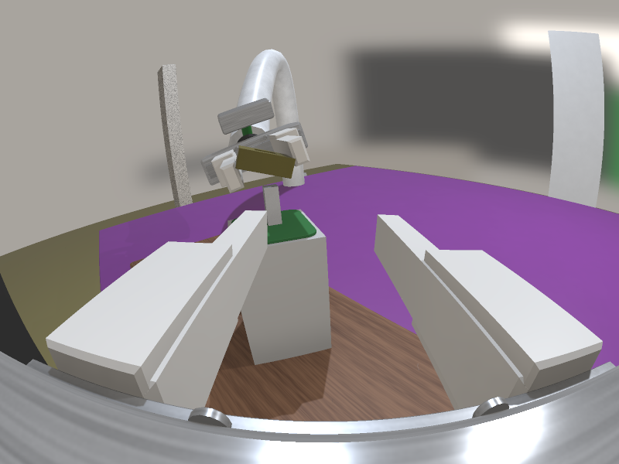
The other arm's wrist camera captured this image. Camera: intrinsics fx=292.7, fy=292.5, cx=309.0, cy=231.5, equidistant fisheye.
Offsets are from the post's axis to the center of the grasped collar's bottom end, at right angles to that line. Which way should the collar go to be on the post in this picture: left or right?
right

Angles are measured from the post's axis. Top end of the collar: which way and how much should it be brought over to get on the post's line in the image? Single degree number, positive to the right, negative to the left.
-18°

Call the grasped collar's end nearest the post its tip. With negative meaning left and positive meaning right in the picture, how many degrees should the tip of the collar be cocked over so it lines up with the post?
18°
